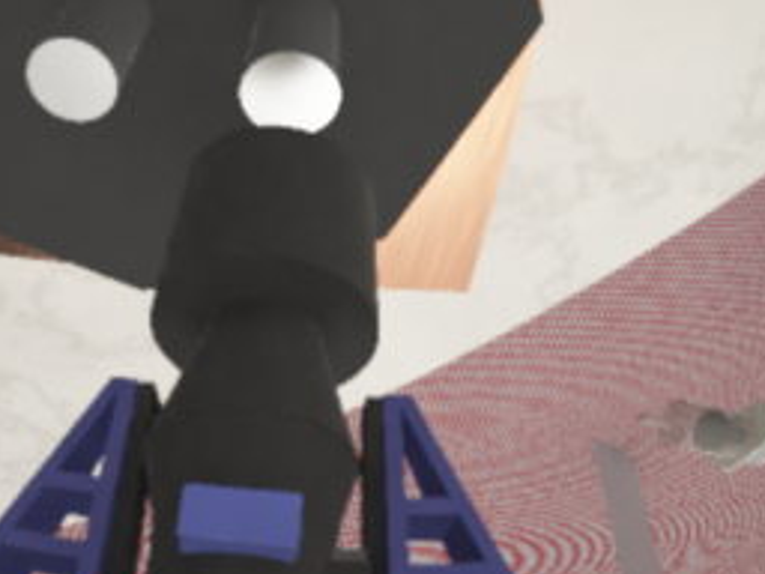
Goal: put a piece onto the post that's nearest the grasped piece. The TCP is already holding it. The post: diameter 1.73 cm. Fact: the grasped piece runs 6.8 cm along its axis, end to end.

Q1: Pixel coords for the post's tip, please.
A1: (289, 95)
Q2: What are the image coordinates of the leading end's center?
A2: (277, 202)
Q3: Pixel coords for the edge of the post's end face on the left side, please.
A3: (240, 90)
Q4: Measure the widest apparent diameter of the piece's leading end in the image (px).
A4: 191 px
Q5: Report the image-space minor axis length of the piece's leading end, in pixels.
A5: 145 px
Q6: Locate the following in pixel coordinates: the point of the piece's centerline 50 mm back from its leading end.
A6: (244, 529)
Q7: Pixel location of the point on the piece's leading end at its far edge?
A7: (270, 269)
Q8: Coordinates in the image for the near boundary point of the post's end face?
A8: (294, 52)
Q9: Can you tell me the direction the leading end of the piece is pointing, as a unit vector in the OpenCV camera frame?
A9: [0.03, -0.55, 0.83]
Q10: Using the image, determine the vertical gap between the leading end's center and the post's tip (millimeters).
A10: 29.3 mm
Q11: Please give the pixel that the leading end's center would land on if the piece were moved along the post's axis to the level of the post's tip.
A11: (288, 93)
